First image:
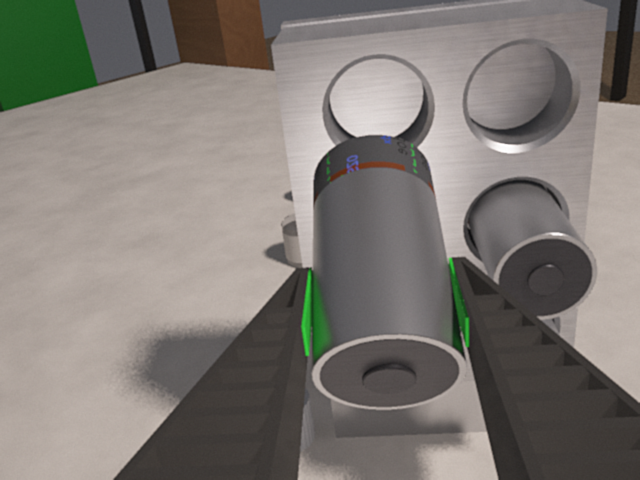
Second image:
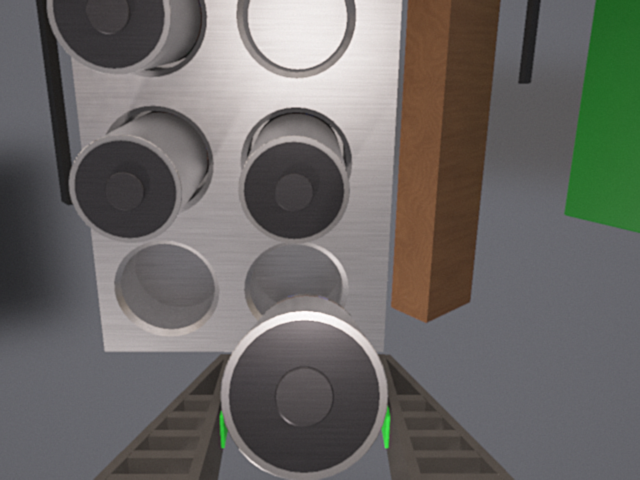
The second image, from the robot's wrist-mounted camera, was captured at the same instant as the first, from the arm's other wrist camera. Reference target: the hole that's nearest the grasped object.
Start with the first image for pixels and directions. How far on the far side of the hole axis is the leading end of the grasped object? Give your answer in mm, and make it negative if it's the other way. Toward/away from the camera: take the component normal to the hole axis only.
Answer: 4.3
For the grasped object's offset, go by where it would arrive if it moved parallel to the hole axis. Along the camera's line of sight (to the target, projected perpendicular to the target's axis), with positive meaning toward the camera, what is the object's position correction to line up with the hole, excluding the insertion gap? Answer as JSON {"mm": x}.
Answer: {"mm": 4.3}
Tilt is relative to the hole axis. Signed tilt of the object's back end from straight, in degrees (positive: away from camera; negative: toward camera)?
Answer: +21°
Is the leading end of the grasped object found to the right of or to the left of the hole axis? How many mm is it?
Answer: 4.1 mm left
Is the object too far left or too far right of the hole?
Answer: left
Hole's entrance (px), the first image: (378, 111)
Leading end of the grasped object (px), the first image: (371, 179)
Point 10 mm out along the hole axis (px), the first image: (379, 119)
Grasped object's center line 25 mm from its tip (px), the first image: (377, 247)
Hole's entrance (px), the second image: (296, 290)
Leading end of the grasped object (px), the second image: (306, 348)
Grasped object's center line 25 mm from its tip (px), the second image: (306, 363)
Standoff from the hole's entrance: 52.0 mm
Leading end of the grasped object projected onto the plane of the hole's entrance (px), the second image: (306, 279)
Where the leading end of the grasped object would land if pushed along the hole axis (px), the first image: (367, 124)
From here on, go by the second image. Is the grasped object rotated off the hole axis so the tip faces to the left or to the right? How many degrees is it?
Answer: 1 degree right
